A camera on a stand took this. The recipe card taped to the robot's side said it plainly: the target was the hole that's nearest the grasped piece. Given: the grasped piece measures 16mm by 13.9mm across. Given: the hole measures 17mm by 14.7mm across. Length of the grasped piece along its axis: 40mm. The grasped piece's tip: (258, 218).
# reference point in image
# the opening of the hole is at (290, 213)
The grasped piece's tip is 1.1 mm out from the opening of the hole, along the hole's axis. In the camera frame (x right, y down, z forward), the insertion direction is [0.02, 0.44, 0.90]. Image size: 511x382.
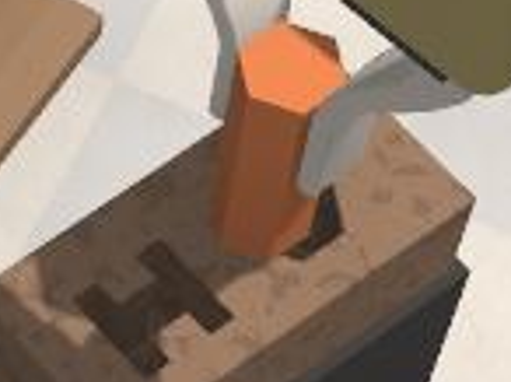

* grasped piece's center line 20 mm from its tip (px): (275, 145)
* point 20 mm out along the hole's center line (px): (308, 140)
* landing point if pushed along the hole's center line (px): (257, 222)
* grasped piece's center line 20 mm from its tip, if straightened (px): (275, 145)
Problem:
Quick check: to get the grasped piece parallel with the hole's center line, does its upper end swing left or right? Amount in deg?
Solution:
0 degrees
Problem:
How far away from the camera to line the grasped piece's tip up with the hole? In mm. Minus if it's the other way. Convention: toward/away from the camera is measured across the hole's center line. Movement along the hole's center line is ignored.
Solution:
3
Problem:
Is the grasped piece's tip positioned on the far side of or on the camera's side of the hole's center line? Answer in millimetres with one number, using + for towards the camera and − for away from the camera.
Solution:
3
